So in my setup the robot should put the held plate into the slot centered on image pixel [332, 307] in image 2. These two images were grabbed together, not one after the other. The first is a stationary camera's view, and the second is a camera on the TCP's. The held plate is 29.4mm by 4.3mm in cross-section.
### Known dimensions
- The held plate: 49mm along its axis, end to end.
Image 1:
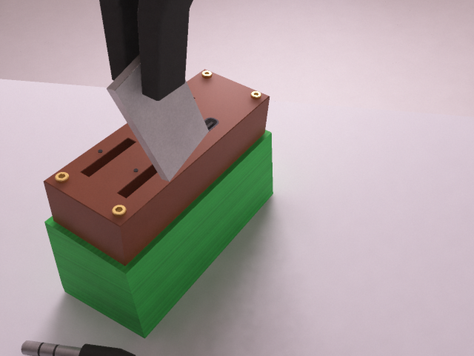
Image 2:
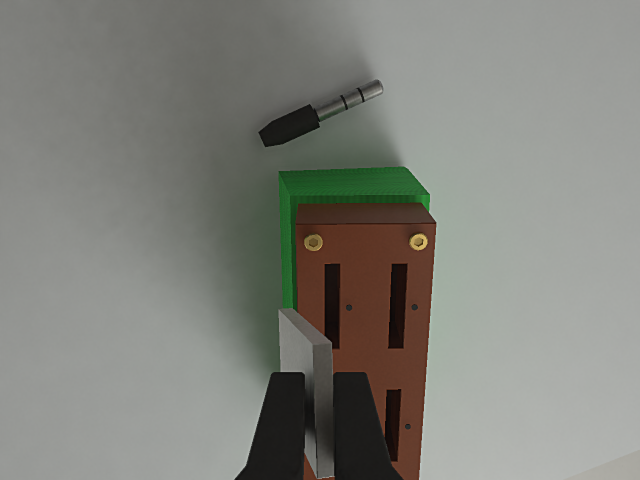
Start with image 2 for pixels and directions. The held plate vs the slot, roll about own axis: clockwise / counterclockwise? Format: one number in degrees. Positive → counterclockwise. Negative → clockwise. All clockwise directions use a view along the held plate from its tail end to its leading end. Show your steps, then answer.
Across its leading end, its midline runs from (280, 356) to (293, 355)
Matched to the slot, that would run from (280, 356) to (293, 355)
So it's rolled about 0°
=> 0

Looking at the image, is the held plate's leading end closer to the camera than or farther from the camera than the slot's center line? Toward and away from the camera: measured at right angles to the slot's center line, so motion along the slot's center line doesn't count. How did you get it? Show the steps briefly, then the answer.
Image 2: leading end at (286, 356), slot at (332, 307)
Image 1: leading end at (186, 154), slot at (145, 175)
Let g be the gap along the axis, d the offset away from image 2's camera, and s the offset to the right in image 2
s ≈ -13.6 mm
In image 2 it looks 14.0 mm out along the axis: 0.43 g + 0.9 d + 0.08 s = 14.0
In image 1 it looks 7.6 mm out along the axis: 0.73 g + 0.47 d + 0.49 s = 7.6
Solving: g = 12.6 mm, d = 10.7 mm
=> farther

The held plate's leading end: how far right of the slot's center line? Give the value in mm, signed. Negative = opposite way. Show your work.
Leading end at (286, 356), slot at (332, 307)
Gap along the axis ≈ 12.4 mm
Pushed straight in, it lands at (289, 336)
Its miss has a component of 41.9 px left
Scale that way ≈ 3.08 px/mm
Offset = 41.9 / 3.08 = 13.6 mm
=> -13.6

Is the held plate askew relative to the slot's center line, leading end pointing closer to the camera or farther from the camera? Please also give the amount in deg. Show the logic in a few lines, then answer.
Leading end at (286, 356)
30 mm back along its center line: (306, 384)
If it were straight, that would be at (280, 417)
The difference has a component of 29.2 px closer to the camera
At about 3.38 px/mm, that's 29.2 / 3.38 = 8.6 mm
Its tail end leans asin(8.6 / 30) = 17° that way, so its leading end points farther from the camera
=> 17° farther

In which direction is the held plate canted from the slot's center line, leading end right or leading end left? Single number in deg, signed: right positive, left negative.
-12

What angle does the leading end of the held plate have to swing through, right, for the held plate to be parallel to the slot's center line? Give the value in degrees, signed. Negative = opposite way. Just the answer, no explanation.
12
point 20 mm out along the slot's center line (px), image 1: (143, 139)
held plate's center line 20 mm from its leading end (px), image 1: (168, 121)
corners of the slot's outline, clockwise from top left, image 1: (117, 192), (163, 155), (171, 160), (126, 198)
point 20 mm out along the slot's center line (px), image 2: (333, 337)
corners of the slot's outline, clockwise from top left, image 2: (324, 264), (339, 263), (339, 348), (324, 348)
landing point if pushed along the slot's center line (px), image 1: (185, 176)
